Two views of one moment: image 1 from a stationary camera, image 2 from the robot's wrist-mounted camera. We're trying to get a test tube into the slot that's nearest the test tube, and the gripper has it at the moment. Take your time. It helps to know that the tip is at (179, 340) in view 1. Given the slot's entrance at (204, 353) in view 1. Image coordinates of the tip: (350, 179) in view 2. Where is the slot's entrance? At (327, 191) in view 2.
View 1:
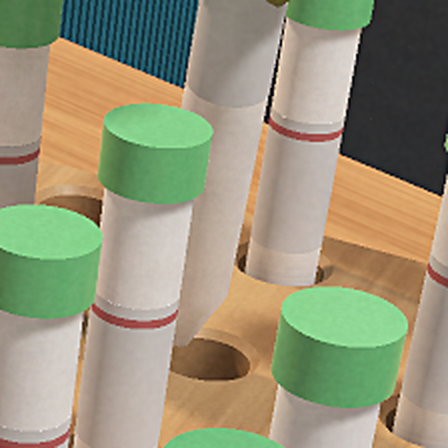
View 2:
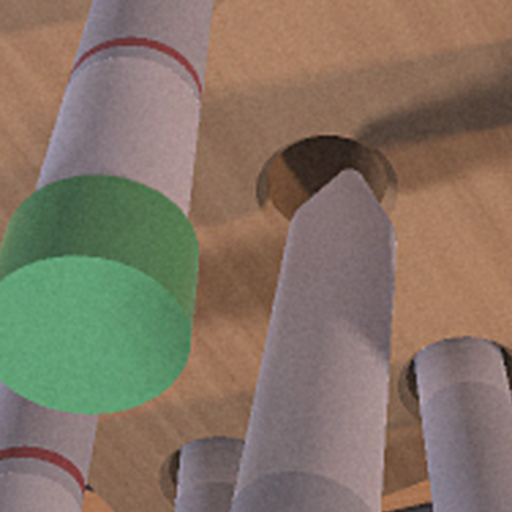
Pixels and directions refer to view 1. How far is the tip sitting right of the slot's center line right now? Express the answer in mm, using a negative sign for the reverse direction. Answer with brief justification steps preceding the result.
Tip at (179, 340), slot at (204, 353)
Gap along the axis ≈ 2.0 mm
Pushed straight in, it lands at (178, 350)
Its miss has a component of 26.8 px left
Scale that way ≈ 5.47 px/mm
Offset = 26.8 / 5.47 = 4.9 mm
Final answer: -4.9
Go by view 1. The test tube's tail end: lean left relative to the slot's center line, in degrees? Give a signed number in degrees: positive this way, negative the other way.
-2
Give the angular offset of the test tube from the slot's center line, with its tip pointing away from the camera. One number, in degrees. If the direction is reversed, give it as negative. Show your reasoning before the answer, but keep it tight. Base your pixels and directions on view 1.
Tip at (179, 340)
50 mm back along its center line: (224, 104)
If it were straight, that would be at (217, 81)
The difference has a component of 17.8 px toward the camera
At about 2.26 px/mm, that's 17.8 / 2.26 = 7.9 mm
Its tail end leans asin(7.9 / 50) = 9° that way, so its tip points away from the camera
Final answer: 9
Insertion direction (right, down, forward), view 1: [-0.09, 0.81, 0.57]
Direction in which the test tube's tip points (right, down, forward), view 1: [-0.10, 0.71, 0.70]
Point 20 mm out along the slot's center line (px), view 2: (332, 301)
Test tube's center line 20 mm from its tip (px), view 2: (337, 278)
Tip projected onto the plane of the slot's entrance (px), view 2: (349, 170)
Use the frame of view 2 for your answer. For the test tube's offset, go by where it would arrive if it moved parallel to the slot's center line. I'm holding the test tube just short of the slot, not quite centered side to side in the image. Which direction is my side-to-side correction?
Leftward.
